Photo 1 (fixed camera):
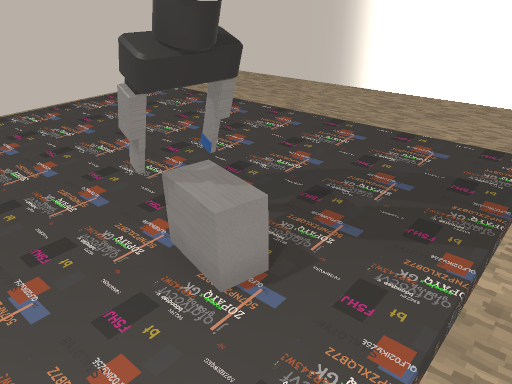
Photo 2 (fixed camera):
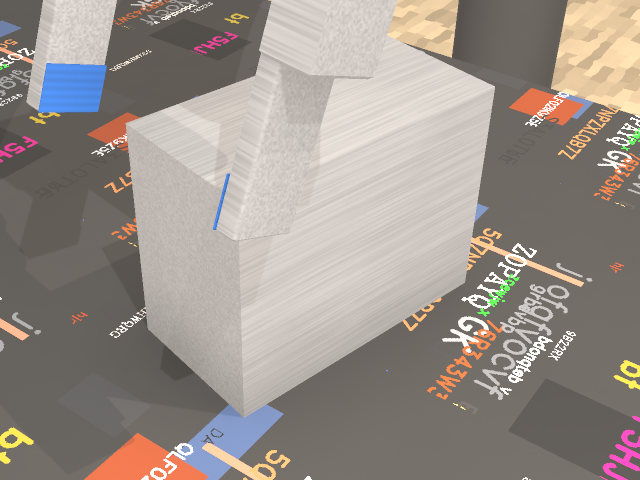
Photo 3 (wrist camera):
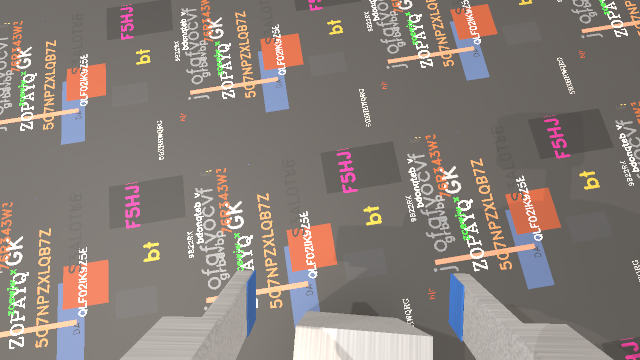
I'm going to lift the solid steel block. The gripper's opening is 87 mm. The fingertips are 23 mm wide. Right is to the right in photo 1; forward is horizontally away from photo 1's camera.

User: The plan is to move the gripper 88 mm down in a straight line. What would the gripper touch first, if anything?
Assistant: Nothing
